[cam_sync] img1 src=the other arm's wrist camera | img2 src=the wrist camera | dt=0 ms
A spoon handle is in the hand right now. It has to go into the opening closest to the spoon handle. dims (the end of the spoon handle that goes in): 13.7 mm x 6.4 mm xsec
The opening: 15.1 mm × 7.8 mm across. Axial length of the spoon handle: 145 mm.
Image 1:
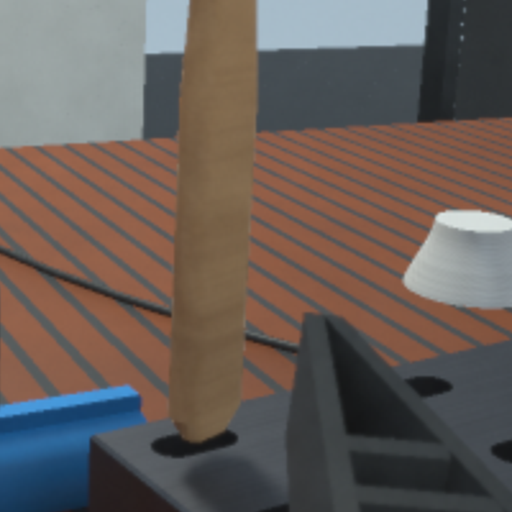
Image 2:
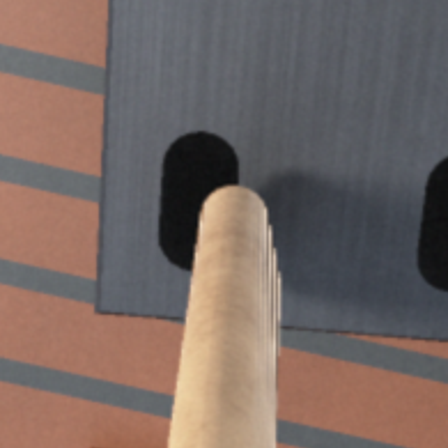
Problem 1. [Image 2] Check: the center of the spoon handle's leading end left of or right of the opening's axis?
Right

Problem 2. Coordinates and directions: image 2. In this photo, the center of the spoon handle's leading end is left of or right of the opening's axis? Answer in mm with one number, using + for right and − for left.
4.8

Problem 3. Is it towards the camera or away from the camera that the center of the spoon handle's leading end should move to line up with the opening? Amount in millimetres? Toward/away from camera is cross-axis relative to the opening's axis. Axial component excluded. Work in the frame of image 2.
1.6 mm towards

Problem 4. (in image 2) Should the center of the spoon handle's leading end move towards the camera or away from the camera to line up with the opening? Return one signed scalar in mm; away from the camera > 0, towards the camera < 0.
-1.6

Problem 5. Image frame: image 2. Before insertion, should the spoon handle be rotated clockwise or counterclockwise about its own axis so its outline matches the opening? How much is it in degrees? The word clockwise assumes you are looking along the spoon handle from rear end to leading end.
15.5° clockwise

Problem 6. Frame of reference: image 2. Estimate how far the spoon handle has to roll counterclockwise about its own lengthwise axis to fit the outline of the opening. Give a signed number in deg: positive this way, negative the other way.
-15.5
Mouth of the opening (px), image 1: (194, 441)
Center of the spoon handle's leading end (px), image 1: (203, 431)
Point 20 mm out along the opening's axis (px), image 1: (200, 322)
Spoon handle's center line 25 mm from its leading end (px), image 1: (210, 276)
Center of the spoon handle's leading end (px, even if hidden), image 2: (242, 237)
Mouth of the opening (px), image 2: (198, 202)
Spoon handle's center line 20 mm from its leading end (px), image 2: (235, 317)
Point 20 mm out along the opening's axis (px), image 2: (187, 277)
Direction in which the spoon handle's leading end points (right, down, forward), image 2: [0.07, -0.47, 0.88]
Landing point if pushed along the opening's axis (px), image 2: (243, 222)
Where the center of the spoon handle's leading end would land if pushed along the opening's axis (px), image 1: (202, 456)
